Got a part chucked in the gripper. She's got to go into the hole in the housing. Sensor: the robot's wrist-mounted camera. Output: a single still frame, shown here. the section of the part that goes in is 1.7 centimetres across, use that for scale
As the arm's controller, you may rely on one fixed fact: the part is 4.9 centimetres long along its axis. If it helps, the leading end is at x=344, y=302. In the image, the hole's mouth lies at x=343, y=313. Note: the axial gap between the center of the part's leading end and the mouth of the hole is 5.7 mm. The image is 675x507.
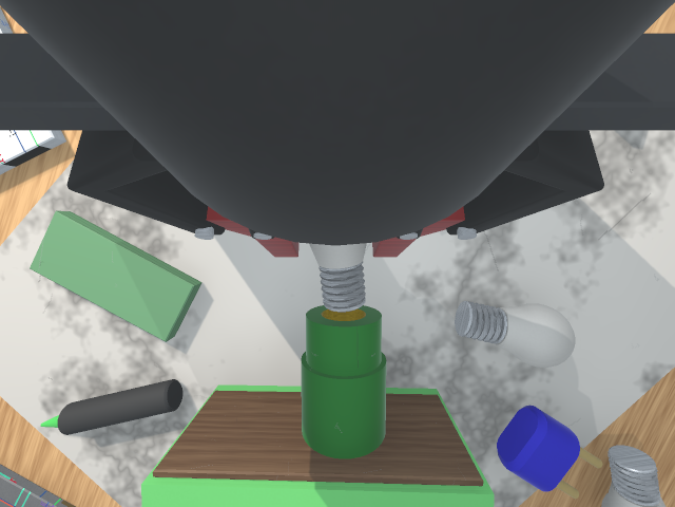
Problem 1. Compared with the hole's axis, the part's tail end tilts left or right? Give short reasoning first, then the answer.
Leading end at x=344, y=302
20 mm back along its center line: x=339, y=253
If it were straight, that would be at x=344, y=250
The difference has a component of 5.0 px left
At about 2.66 px/mm, that's 5.0 / 2.66 = 1.9 mm
Its tail end leans asin(1.9 / 20) = 5° that way, so its leading end points right
Answer: Left

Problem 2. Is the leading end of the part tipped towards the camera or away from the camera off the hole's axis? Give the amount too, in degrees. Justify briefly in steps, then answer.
If it were straight, the part would be seen about 75° from end-on
It's seen about 64° from end-on
Its tail end leans 75 - 64 = 11° towards the camera, so its leading end points away from the camera
Answer: Away, 11°

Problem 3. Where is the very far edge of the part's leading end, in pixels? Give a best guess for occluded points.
x=344, y=294

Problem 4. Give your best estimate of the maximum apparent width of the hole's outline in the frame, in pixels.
45 px

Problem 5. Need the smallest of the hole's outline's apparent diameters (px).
14 px

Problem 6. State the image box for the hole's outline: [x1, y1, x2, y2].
[321, 307, 366, 321]

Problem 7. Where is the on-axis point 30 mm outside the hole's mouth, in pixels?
x=343, y=239

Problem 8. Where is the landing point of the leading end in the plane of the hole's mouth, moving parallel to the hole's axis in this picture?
x=344, y=316

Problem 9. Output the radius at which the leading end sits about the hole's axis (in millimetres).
3.9 mm
